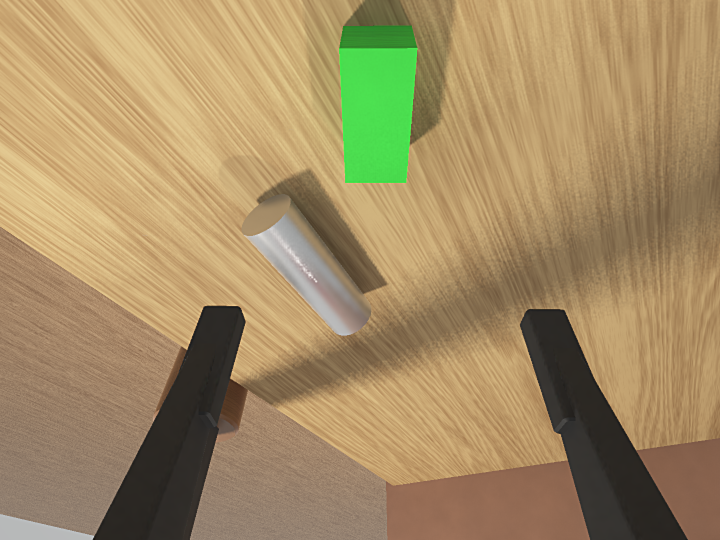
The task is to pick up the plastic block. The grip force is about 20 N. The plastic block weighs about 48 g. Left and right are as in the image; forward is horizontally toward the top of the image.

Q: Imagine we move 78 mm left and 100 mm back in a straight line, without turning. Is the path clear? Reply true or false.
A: true
